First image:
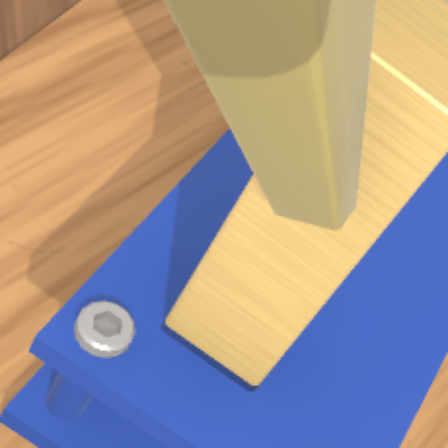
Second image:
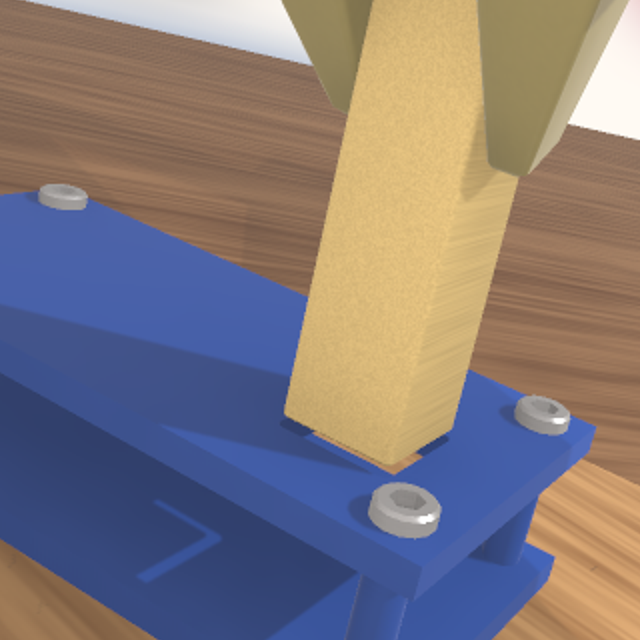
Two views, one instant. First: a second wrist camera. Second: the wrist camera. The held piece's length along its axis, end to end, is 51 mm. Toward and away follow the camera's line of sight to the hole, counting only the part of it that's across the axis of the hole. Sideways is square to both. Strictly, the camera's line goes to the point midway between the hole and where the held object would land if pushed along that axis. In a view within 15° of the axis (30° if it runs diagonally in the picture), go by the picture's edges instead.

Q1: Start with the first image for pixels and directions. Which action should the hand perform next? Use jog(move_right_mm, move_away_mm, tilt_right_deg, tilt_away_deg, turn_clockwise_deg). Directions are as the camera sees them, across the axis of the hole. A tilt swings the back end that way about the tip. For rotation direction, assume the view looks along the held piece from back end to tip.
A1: jog(0.0, 0.1, 0, 0, 0)
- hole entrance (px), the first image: (233, 324)
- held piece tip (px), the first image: (236, 320)
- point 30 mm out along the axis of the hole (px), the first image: (331, 185)
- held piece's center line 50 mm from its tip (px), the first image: (427, 48)
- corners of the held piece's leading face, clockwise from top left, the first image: (218, 255), (304, 316), (255, 389), (161, 323)
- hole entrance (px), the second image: (366, 431)
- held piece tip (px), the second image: (369, 422)
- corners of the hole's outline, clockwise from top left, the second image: (275, 423), (350, 389), (452, 438), (385, 479)
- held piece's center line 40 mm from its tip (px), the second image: (457, 61)
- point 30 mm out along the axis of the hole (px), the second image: (432, 169)
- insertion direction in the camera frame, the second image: [-0.26, 0.93, 0.27]
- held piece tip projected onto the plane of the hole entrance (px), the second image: (367, 431)
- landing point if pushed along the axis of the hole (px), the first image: (233, 324)
